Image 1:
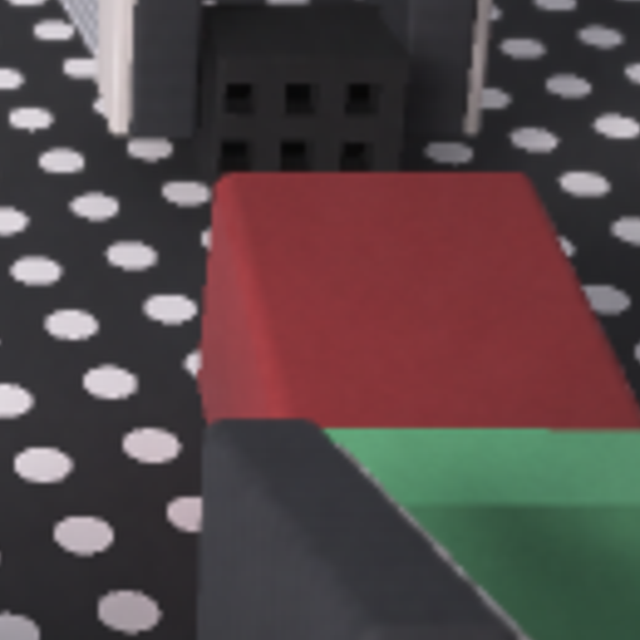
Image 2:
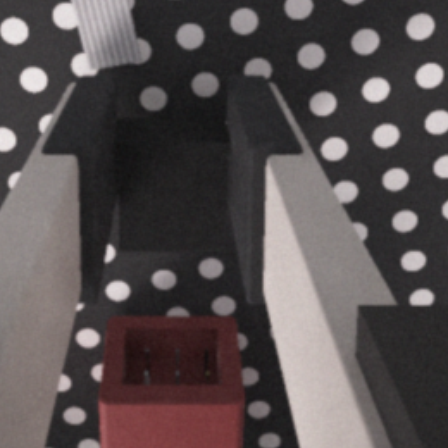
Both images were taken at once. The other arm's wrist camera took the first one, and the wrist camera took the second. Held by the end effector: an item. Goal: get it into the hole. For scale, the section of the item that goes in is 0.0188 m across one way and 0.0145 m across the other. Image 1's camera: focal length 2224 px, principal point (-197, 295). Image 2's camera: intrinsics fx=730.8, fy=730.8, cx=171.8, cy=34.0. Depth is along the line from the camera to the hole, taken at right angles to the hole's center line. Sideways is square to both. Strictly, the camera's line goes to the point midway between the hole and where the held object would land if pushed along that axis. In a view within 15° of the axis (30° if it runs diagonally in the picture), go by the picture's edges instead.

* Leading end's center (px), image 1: (310, 128)
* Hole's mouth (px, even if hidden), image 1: (359, 282)
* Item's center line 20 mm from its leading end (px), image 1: (278, 70)
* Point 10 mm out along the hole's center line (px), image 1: (340, 225)
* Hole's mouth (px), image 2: (171, 355)
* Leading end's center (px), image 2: (172, 234)
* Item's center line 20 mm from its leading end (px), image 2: (172, 130)
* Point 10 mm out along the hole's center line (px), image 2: (171, 315)
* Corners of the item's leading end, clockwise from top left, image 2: (123, 217), (219, 217), (226, 252), (119, 253)
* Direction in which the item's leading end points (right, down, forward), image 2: [0.00, 0.98, 0.18]
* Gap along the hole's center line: 28.9 mm
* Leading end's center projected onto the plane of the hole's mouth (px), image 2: (172, 355)
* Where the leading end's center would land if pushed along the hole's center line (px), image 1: (360, 282)
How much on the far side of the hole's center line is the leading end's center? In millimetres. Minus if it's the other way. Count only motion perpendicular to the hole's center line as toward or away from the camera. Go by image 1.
0.0
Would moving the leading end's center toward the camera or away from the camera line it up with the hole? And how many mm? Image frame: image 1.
0.0 mm
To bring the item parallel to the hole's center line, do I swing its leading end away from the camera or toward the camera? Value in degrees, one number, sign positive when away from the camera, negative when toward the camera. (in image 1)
10
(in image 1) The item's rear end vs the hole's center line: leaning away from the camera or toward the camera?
Away
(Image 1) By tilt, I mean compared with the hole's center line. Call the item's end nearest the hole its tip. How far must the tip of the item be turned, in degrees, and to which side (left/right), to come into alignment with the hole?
4 degrees, left
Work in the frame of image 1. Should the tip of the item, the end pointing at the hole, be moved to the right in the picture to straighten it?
No
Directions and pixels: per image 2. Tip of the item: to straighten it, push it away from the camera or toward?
Away
